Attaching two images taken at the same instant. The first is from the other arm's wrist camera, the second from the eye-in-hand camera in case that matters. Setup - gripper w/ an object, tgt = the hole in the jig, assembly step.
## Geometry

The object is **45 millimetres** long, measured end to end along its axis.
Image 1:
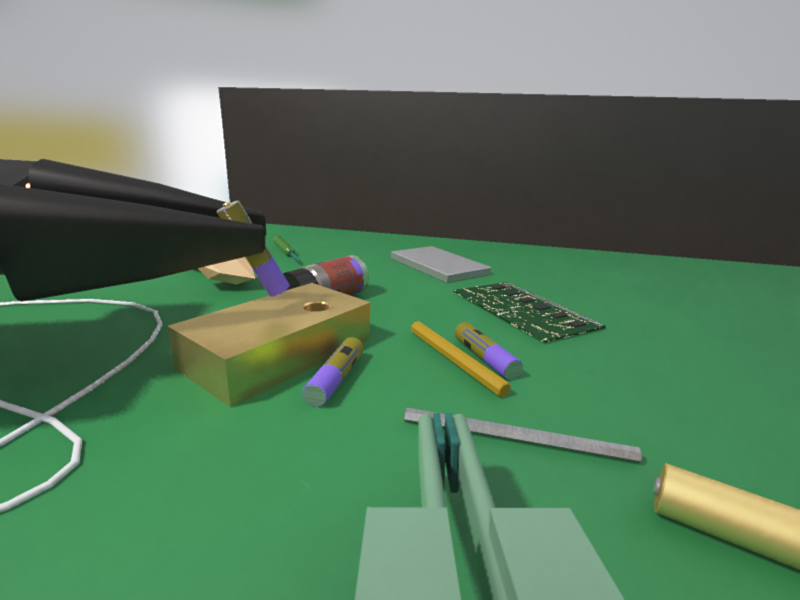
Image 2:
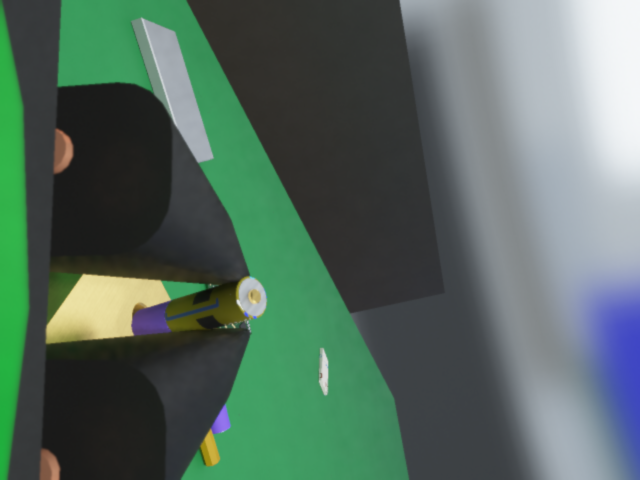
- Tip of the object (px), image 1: (279, 290)
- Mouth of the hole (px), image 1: (316, 306)
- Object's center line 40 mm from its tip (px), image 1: (232, 214)
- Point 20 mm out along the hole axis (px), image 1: (315, 267)
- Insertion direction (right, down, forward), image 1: [-0.04, 0.94, 0.35]
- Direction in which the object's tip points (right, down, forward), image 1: [0.39, 0.82, 0.42]
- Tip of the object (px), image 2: (146, 326)
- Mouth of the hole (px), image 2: (143, 322)
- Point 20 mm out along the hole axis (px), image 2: (199, 309)
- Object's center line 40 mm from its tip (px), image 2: (241, 300)
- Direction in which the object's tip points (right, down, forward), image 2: [-0.78, 0.25, 0.58]
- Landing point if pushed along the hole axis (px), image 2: (115, 333)
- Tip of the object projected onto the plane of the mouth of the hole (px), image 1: (281, 310)

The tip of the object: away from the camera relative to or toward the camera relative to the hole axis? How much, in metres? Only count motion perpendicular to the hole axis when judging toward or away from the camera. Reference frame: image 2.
Toward, 0.0171 m

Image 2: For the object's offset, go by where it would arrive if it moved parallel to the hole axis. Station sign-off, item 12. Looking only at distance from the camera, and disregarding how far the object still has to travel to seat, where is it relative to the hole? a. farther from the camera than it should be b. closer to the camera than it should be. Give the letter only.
b

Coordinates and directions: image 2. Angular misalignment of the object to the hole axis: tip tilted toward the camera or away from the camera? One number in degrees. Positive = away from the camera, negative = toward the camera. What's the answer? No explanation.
26

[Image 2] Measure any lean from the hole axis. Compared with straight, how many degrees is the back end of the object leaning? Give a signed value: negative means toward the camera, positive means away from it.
-26°

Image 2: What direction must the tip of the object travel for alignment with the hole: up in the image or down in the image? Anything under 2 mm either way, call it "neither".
neither

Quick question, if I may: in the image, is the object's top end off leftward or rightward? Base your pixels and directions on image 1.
It is off 26° leftward.
